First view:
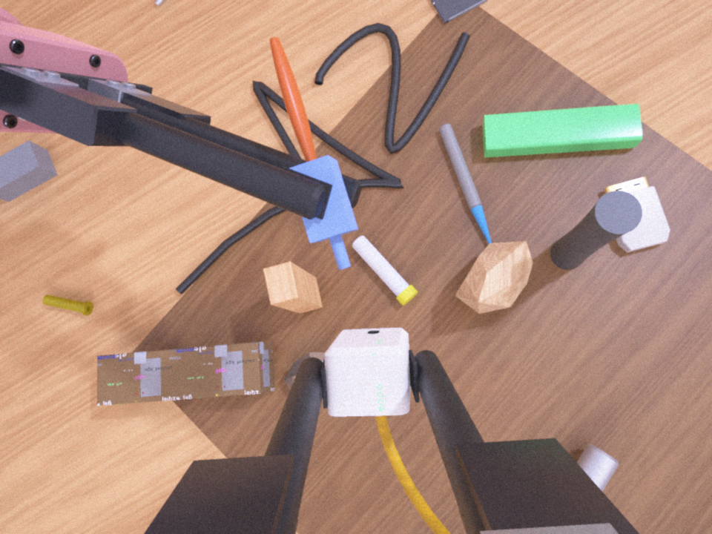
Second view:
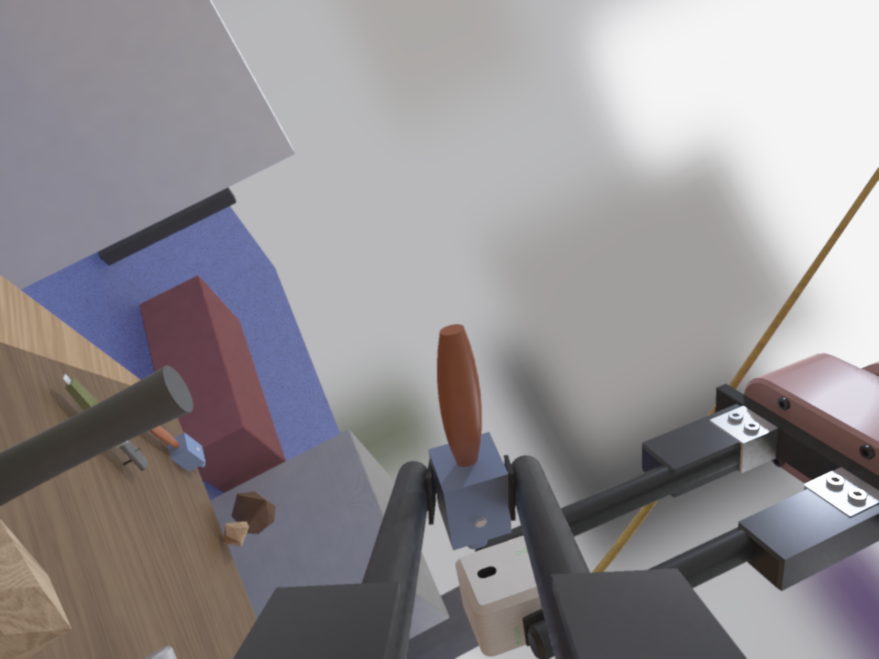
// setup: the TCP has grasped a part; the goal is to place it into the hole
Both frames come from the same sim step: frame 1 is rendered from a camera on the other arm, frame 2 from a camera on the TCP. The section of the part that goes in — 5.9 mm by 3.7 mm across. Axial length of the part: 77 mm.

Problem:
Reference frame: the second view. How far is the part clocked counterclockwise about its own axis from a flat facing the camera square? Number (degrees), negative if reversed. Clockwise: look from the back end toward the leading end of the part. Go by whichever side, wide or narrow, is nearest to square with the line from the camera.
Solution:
12
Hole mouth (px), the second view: (486, 572)
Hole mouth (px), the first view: (373, 332)
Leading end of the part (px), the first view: (344, 268)

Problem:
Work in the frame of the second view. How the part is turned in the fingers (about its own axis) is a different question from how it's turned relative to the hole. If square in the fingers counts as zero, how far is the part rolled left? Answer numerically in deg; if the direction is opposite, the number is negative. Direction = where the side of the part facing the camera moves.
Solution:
-15

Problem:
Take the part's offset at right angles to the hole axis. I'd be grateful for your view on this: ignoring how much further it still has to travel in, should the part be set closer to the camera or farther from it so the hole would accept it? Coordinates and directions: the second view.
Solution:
farther
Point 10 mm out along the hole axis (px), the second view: (482, 547)
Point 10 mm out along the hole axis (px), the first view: (371, 301)
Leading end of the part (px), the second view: (476, 542)
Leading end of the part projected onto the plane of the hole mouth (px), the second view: (486, 596)

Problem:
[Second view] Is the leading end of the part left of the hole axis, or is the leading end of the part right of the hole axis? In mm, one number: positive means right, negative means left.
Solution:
-1

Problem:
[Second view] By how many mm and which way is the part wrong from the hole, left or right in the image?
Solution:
1 mm left
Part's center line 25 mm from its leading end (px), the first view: (322, 194)
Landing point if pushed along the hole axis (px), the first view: (348, 331)

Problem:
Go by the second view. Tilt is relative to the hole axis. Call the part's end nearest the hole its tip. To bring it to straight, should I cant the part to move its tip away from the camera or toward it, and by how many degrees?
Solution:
Tip toward the camera, 14°

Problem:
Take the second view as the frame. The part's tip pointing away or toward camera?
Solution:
away

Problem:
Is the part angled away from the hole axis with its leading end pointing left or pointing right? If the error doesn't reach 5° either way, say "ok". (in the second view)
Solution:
ok

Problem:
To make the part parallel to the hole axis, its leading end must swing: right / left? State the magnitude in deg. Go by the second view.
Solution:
2° right

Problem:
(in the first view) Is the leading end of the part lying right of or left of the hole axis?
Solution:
Left

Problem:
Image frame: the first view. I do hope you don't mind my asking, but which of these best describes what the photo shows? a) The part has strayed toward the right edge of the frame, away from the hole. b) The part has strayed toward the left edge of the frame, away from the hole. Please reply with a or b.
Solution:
b
